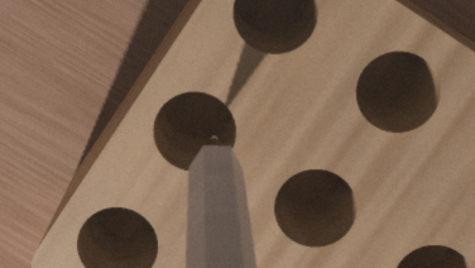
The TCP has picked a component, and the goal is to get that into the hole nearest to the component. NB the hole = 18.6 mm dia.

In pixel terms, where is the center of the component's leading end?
[214, 138]

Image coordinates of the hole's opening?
[194, 131]

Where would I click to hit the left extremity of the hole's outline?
[153, 127]

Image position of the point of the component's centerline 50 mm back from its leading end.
[220, 253]

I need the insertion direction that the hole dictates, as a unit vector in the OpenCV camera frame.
[0.02, -0.13, 0.99]

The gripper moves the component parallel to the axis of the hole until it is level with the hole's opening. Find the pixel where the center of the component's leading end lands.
[214, 131]

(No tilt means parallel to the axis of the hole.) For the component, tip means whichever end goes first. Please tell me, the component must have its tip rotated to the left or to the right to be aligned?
To the right.

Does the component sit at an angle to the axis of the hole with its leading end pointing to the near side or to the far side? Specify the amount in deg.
Far side, 1 degree

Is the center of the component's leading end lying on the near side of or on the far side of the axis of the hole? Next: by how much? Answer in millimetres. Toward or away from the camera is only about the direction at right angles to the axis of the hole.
Near side, 0.7 mm

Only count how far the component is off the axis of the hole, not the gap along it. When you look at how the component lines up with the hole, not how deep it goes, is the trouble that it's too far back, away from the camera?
No

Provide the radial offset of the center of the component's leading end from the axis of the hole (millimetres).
4.5 mm
